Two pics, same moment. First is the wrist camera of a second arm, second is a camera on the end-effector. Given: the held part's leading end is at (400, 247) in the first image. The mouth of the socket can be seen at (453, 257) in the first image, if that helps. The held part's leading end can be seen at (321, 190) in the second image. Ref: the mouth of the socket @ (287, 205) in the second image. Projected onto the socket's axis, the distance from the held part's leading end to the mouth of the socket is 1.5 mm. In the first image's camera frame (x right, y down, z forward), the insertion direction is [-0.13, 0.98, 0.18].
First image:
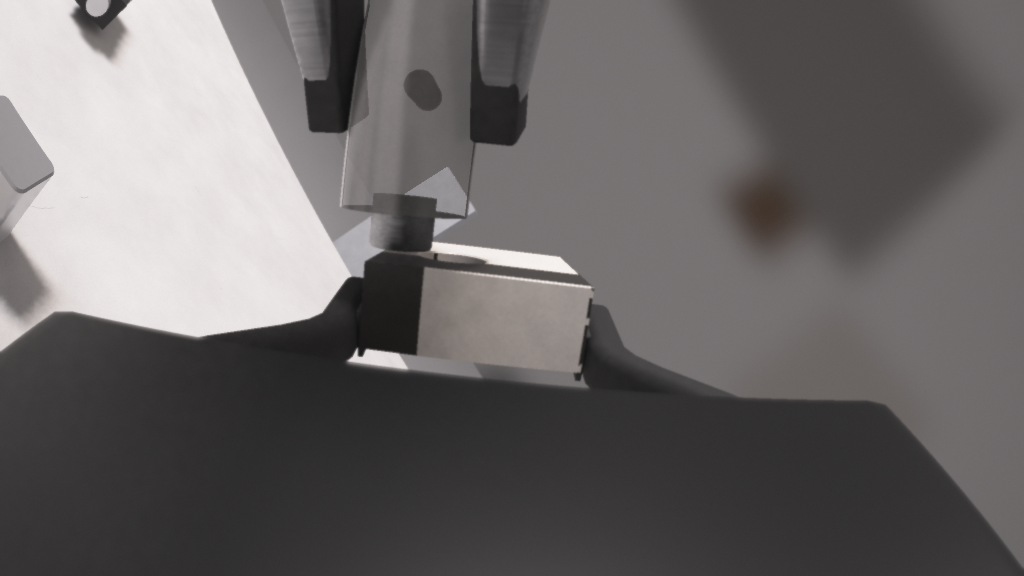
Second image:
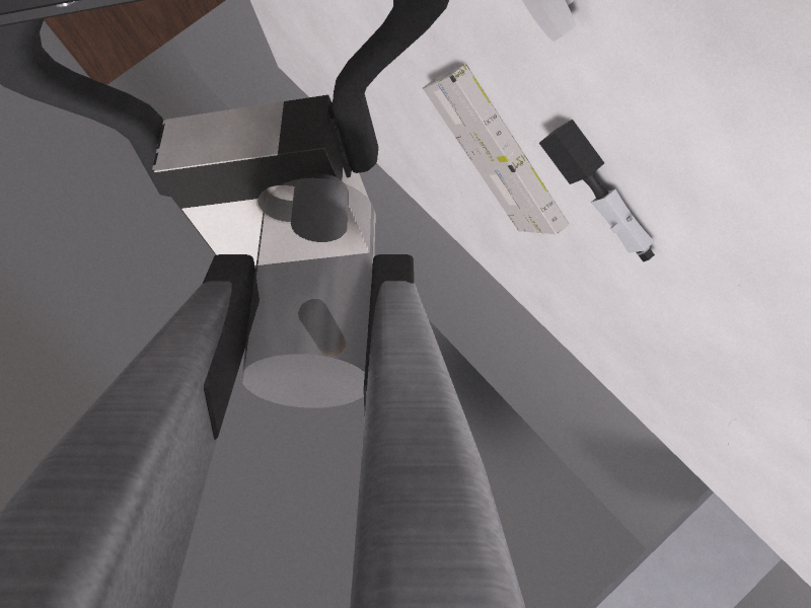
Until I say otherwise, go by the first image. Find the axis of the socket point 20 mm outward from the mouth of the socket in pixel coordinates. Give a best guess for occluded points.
(464, 159)
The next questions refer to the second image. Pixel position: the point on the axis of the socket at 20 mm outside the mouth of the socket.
(280, 276)
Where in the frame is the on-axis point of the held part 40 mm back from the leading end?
(309, 346)
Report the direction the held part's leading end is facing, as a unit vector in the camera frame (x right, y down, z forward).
[0.00, -0.86, 0.51]
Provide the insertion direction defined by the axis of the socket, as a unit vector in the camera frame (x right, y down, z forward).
[0.00, -0.86, 0.50]
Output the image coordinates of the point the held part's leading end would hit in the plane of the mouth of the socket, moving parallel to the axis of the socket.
(322, 185)
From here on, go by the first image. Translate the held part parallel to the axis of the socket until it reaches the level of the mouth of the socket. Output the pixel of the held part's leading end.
(399, 254)
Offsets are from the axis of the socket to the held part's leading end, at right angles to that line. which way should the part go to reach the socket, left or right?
right
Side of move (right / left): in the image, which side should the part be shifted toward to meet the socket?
Right
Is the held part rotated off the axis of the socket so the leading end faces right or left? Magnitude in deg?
0 degrees
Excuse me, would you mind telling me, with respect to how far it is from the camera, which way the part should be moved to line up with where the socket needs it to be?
Farther from the camera
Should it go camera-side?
No.
